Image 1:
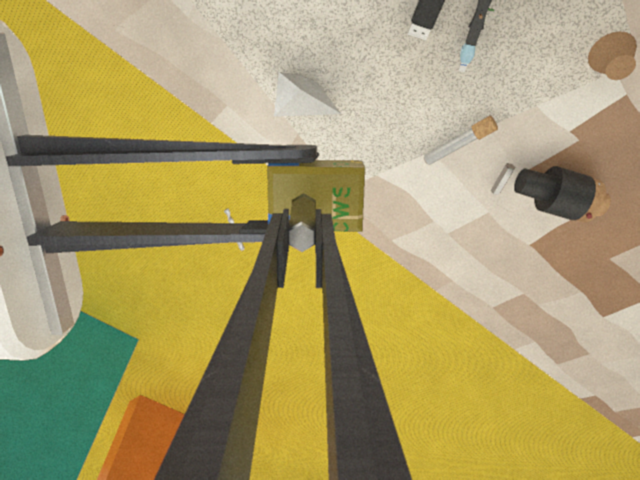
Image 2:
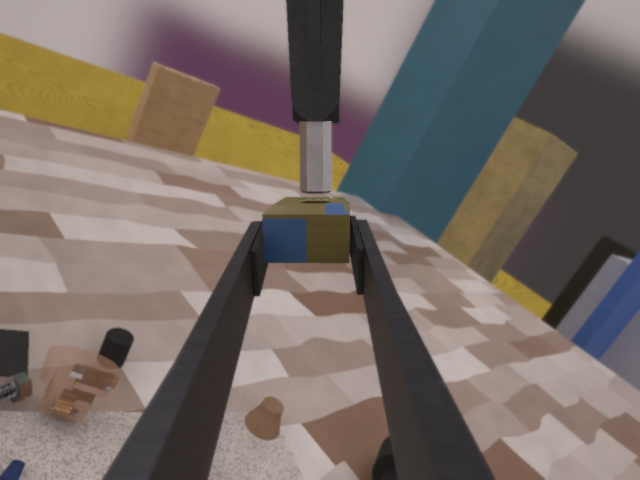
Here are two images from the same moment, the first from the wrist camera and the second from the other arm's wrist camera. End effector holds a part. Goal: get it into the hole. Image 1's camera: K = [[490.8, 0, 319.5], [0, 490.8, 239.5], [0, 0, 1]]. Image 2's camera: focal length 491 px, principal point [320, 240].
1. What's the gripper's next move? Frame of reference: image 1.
It's lined up and straight, so push it straight in.
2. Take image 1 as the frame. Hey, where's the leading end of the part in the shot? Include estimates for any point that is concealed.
[303, 208]
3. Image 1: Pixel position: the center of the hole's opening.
[303, 206]
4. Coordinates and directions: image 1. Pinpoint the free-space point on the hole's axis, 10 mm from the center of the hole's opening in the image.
[303, 214]
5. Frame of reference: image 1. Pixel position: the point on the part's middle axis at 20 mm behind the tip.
[302, 226]
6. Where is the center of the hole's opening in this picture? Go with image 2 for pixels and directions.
[316, 202]
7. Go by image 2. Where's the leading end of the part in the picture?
[315, 192]
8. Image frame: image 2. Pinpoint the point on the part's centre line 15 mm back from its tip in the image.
[315, 141]
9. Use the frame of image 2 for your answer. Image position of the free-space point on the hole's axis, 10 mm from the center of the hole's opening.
[315, 168]
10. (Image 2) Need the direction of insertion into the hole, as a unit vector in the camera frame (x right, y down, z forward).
[0.00, 0.99, 0.16]
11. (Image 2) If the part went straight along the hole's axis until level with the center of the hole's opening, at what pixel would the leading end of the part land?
[316, 202]
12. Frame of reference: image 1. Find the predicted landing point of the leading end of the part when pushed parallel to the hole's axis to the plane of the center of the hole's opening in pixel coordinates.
[303, 206]
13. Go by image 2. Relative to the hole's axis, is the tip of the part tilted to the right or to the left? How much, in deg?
0°
